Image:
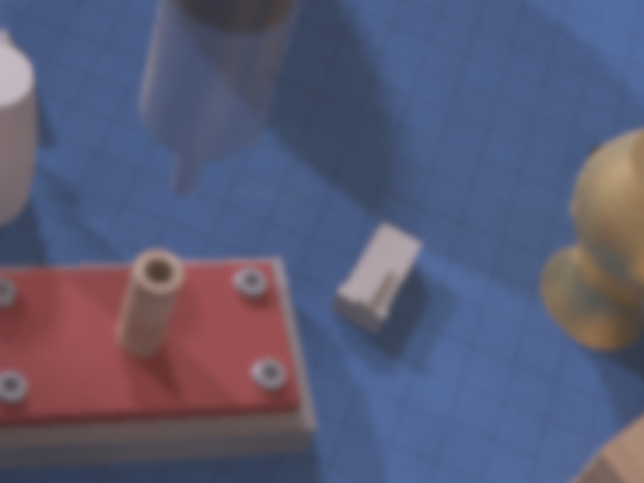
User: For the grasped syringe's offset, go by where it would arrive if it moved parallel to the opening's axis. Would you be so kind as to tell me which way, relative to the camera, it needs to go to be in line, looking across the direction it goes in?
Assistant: Toward the camera
